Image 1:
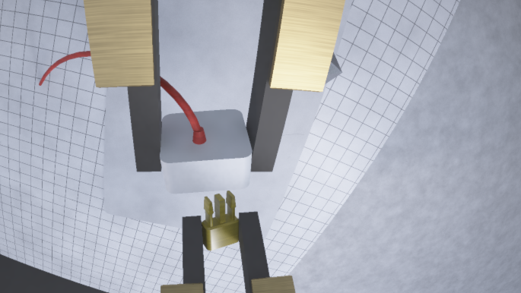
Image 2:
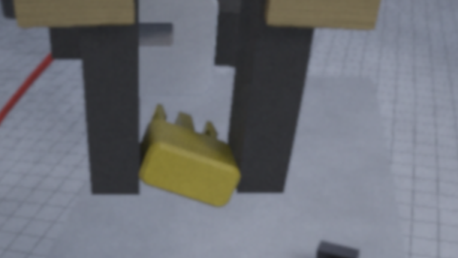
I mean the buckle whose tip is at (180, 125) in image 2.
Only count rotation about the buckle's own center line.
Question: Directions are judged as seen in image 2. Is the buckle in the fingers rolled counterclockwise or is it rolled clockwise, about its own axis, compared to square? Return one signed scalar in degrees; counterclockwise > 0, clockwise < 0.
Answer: -20
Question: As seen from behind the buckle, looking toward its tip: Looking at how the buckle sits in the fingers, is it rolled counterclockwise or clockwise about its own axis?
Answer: Clockwise
